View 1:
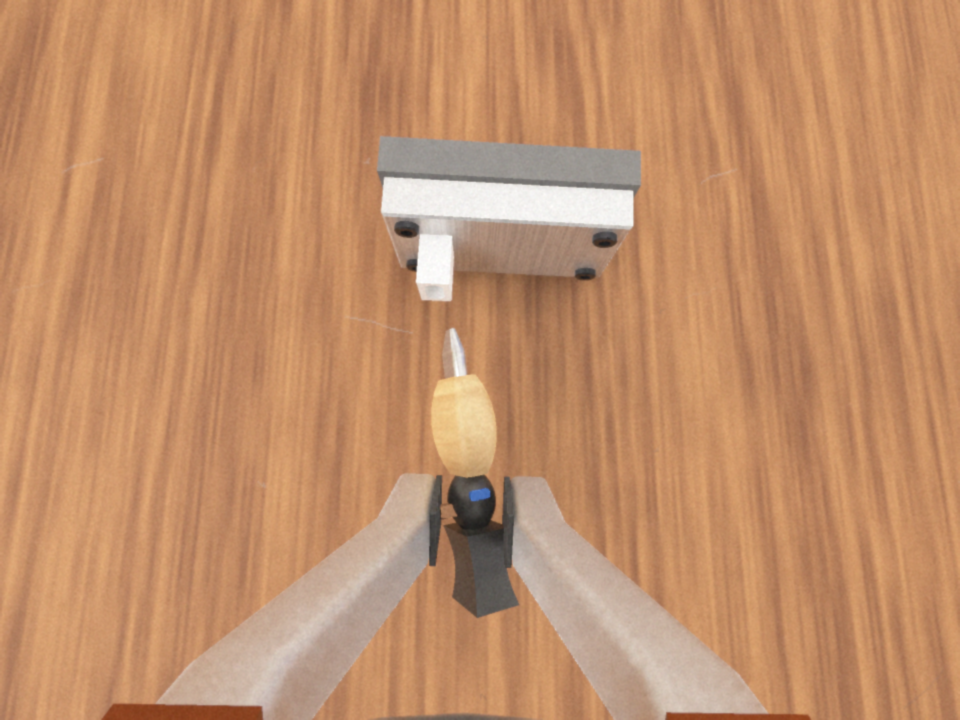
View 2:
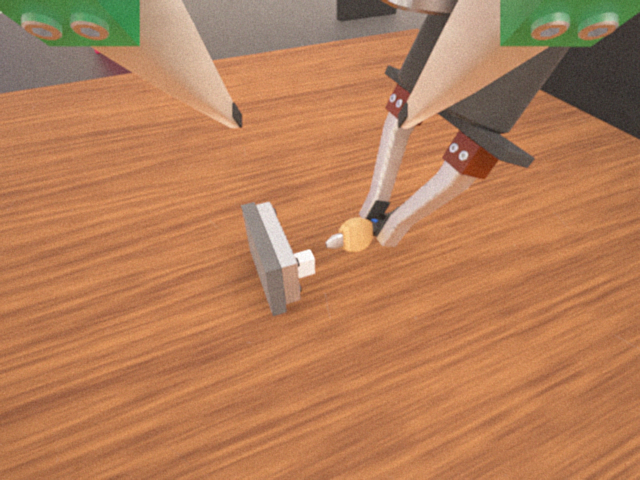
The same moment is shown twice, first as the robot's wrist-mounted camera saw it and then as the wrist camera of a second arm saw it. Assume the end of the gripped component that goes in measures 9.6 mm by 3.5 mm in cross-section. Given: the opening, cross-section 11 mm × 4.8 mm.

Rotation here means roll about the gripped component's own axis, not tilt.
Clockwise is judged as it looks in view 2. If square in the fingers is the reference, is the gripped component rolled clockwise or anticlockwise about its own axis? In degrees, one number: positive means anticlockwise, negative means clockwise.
22

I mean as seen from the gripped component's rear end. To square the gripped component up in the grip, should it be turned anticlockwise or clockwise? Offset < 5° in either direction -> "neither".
anticlockwise
